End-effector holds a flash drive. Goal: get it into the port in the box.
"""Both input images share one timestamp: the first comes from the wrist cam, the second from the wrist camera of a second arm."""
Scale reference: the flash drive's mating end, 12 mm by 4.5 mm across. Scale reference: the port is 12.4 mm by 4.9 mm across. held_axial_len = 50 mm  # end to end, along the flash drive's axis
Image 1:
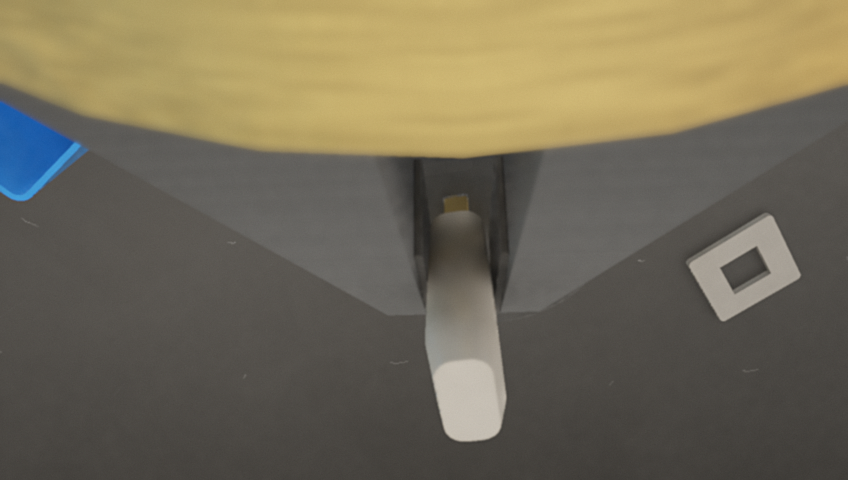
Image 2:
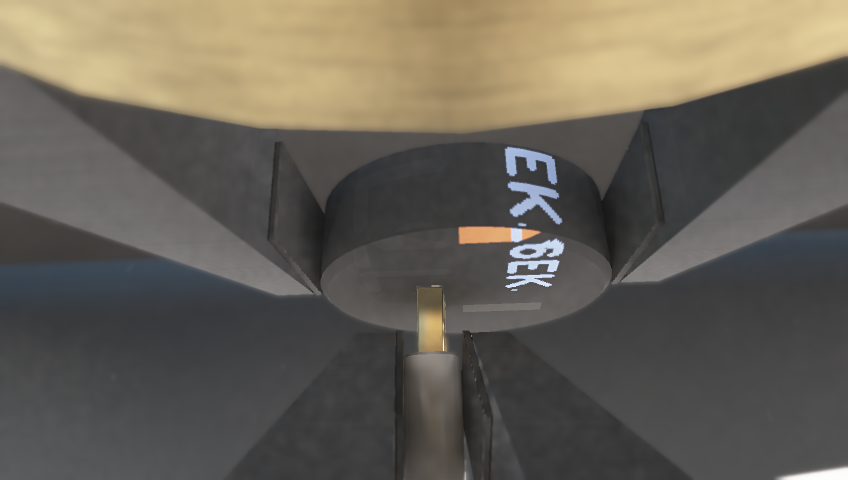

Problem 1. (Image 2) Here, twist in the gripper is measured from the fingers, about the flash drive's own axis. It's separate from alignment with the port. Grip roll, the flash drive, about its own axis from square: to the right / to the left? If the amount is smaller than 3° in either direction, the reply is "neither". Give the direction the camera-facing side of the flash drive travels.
left
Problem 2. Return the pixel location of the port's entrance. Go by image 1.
(459, 223)
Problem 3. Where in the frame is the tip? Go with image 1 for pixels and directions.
(459, 223)
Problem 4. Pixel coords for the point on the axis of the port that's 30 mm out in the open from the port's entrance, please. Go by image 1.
(462, 310)
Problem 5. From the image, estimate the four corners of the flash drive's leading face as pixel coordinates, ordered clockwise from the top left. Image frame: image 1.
(443, 198), (466, 194), (474, 247), (452, 250)
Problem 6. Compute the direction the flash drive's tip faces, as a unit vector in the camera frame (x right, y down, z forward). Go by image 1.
[0.03, -0.48, 0.88]
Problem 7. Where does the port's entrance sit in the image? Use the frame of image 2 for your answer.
(431, 296)
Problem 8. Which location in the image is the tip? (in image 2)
(431, 297)
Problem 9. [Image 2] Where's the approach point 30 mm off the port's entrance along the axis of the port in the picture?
(435, 471)
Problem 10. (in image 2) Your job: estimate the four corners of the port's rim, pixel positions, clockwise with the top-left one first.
(415, 285), (443, 284), (446, 306), (421, 307)
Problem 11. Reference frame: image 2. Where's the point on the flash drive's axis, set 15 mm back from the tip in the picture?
(433, 380)
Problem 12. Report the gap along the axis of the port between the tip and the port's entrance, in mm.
0.2
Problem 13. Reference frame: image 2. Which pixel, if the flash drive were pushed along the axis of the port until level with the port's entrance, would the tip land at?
(431, 296)
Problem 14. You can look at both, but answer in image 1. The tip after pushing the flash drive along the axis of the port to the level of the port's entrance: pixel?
(459, 223)
